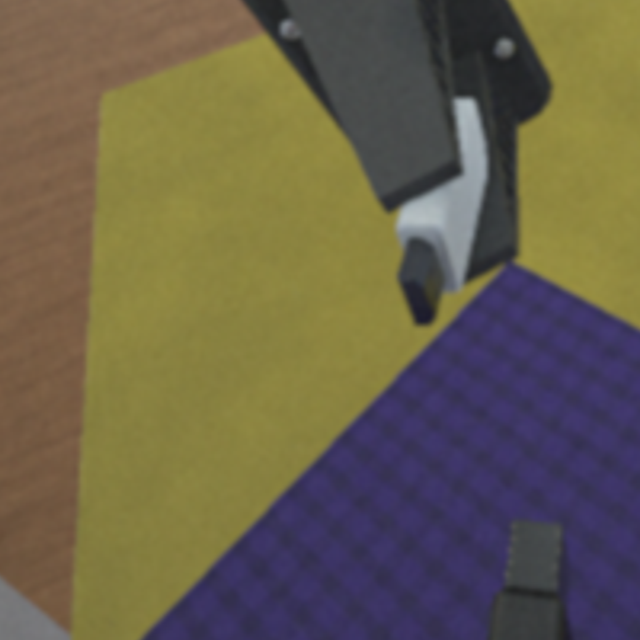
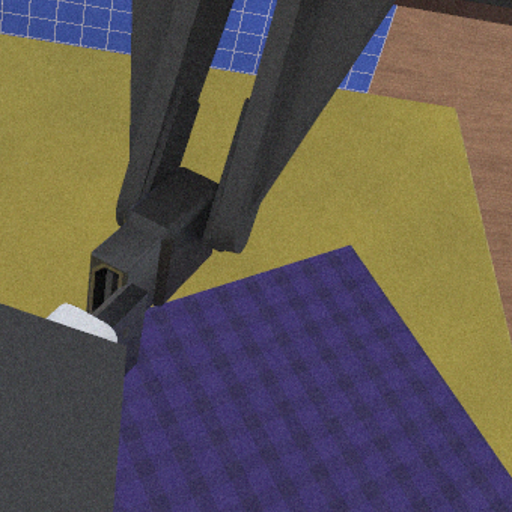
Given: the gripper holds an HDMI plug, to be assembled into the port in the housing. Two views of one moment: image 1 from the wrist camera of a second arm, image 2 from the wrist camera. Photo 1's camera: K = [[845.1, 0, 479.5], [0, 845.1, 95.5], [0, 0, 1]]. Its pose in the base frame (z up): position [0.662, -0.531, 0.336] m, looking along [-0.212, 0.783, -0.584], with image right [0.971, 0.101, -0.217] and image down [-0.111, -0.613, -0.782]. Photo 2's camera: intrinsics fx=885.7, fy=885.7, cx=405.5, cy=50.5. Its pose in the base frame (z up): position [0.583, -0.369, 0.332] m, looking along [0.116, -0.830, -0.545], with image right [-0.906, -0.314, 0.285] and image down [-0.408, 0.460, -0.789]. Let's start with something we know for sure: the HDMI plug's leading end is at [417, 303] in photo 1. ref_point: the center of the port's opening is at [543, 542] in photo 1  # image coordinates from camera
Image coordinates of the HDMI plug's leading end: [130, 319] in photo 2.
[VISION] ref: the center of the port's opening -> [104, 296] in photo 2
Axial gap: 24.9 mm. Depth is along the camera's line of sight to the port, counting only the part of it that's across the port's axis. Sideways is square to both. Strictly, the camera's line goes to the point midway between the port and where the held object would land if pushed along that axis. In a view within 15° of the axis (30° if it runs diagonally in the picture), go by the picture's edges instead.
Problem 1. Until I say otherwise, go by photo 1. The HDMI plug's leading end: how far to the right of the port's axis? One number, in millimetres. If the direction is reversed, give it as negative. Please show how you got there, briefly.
Tip at [417, 303], port at [543, 542]
Gap along the axis ≈ 24.9 mm
Pushed straight in, it lands at [381, 443]
Its miss has a component of 176.8 px to the left
Scale that way ≈ 6.3 px/mm
Offset = 176.8 / 6.3 = 28.1 mm
Final answer: -28.1
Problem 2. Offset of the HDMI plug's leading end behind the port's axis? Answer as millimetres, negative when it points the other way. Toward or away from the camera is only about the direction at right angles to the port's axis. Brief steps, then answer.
Photo 1: tip at [417, 303], port at [543, 542]
Photo 2: tip at [130, 319], port at [104, 296]
Let g be the gap along the axis, d the offset away from photo 1's camera, and s the offset to the right in photo 1
s ≈ -28.1 mm
In photo 1 it looks 32.7 mm out along the axis: 0.94 g - 0.34 d - 0.03 s = 32.7
In photo 2 it looks -0.3 mm out along the axis: 0.83 g + 0.42 d + 0.37 s = -0.3
Solving: g = 24.8 mm, d = -25.0 mm
Final answer: -25.0
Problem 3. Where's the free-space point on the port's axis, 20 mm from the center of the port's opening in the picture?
[555, 429]
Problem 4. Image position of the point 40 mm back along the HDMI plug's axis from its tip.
[460, 140]
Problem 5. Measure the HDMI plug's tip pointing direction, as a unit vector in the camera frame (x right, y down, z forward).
[-0.17, 0.66, -0.73]
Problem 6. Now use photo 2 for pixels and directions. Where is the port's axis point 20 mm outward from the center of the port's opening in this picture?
[24, 372]
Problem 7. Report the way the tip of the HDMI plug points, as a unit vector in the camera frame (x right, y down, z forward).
[0.37, -0.38, 0.85]
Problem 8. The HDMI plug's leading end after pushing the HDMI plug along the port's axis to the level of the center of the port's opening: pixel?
[228, 221]
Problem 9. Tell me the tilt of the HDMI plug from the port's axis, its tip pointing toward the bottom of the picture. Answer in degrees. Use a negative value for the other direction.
0
